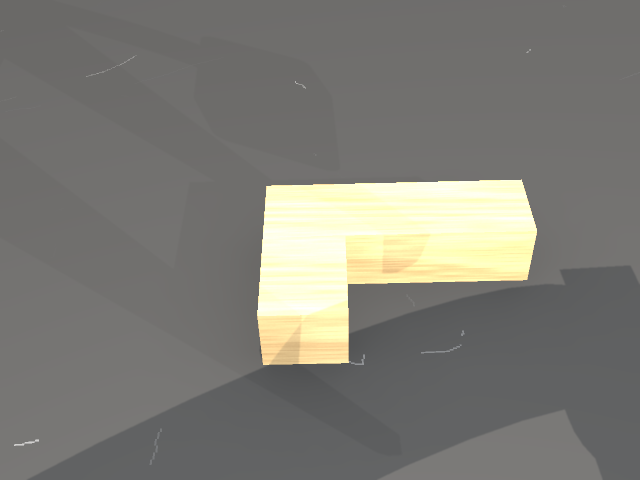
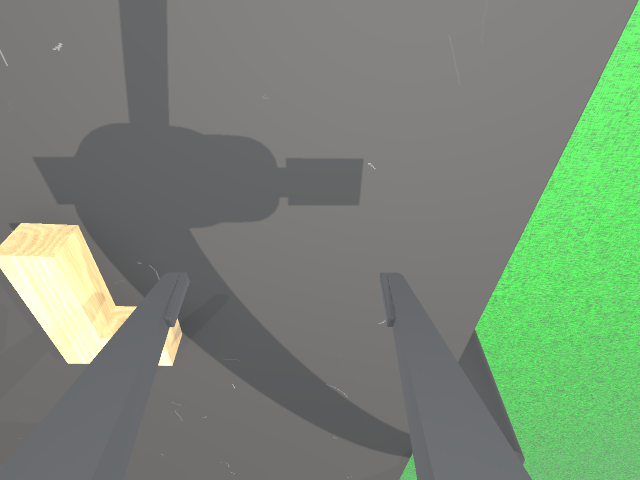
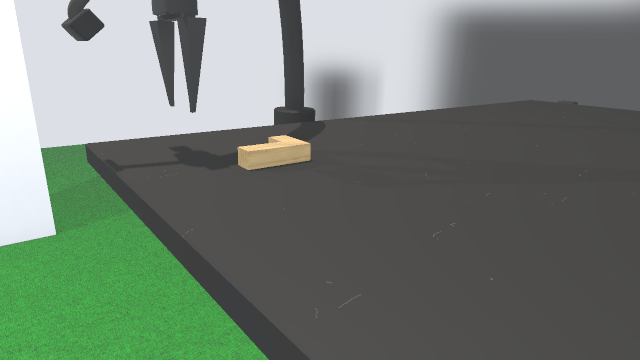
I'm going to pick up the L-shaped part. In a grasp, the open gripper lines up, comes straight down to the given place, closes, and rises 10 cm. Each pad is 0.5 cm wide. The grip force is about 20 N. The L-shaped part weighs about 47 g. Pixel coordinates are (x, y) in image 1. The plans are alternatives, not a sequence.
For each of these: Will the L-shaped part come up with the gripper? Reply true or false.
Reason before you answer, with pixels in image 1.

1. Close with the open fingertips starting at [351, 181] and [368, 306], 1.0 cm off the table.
Way in: clear.
The fingers overlap it by 1.3 cm from their tips.
Width at the pads: 2.6 cm
Once gripped, the pads press on it head-on.
Weight: about 47 g
Center of mass: [371, 249], 1.0 cm horizontally from the middle of where it's gripped
The pads can hold that.
Answer: true

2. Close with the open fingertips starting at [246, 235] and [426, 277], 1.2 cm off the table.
Way in: clear.
The fingers overlap it by 1.1 cm from their tips.
Width at the pads: 3.0 cm
Once gripped, the pads press on it about 20° from head-on.
Weight: about 47 g
Center of mass: [371, 249], 1.7 cm horizontally from the middle of where it's gripped
The pads can hold that.
Answer: true

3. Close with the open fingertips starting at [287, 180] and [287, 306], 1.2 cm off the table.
Way in: a finger hits the L-shaped part at [292, 288].
Answer: false

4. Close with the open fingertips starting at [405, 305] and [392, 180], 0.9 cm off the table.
Way in: clear.
The fingers overlap it by 1.4 cm from their tips.
Width at the pads: 2.6 cm
Once gripped, the pads press on it head-on.
Weight: about 47 g
Center of mass: [371, 249], 1.3 cm horizontally from the middle of where it's gripped
The pads can hold that.
Answer: true

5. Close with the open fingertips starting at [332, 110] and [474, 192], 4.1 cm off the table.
Way in: clear.
Between the pads: nothing. They close 1.8 cm short of it.
Answer: false

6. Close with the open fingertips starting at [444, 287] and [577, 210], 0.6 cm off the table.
Way in: clear.
The fingers overlap it by 1.6 cm from their tips.
They meet a corner or a slope.
That's too steep for friction to hold.
Answer: false

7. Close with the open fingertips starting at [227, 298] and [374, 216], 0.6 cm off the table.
Way in: clear.
The fingers overlap it by 1.7 cm from their tips.
They meet a corner or a slope.
That's too steep for friction to hold.
Answer: false

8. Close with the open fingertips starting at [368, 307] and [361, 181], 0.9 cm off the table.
Way in: clear.
The fingers overlap it by 1.3 cm from their tips.
Width at the pads: 2.6 cm
Once gripped, the pads press on it head-on.
Weight: about 47 g
Center of mass: [371, 249], 0.9 cm horizontally from the middle of where it's gripped
The pads can hold that.
Answer: true
